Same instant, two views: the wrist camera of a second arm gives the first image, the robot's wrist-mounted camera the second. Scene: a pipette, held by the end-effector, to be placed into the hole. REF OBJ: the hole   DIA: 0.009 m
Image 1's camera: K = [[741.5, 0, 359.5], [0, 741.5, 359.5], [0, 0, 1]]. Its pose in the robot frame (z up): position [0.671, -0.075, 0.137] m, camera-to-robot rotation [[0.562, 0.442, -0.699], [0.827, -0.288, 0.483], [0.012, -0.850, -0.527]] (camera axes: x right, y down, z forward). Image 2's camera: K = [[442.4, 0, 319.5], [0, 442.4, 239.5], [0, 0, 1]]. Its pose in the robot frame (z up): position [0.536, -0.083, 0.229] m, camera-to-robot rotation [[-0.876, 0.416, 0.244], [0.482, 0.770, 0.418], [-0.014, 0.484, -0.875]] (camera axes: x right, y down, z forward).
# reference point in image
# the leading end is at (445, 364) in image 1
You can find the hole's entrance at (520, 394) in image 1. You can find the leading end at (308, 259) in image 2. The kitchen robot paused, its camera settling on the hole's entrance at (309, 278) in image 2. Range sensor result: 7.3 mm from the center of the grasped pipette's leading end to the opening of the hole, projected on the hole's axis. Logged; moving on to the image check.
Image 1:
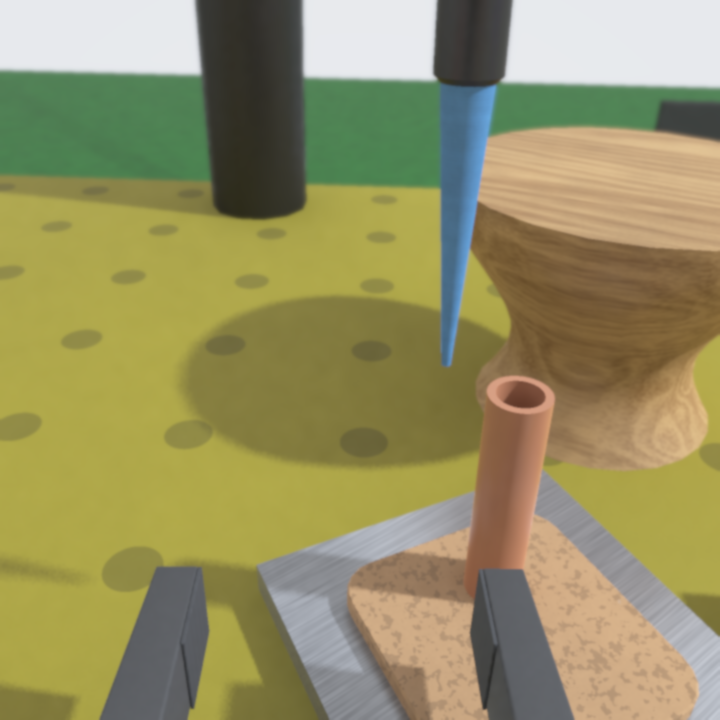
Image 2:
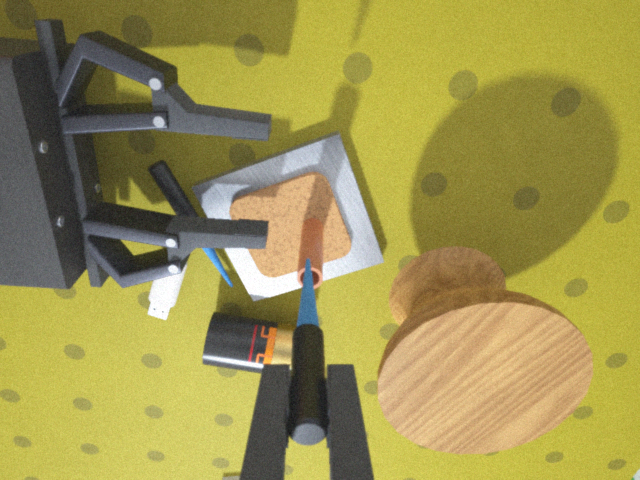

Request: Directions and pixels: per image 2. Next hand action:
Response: Swing the pipette's back end 2 degrees left, pivoting on its leading end. Shift the pipette 1.3 mm right and 14.3 mm farther from the camera. Then slide it straight in.
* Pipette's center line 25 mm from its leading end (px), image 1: (456, 226)
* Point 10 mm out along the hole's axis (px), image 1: (527, 346)
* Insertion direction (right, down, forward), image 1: [-0.01, 0.85, 0.53]
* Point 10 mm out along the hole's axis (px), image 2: (308, 291)
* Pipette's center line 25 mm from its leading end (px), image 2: (308, 294)
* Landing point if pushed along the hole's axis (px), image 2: (308, 251)
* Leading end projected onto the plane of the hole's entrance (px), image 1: (442, 398)
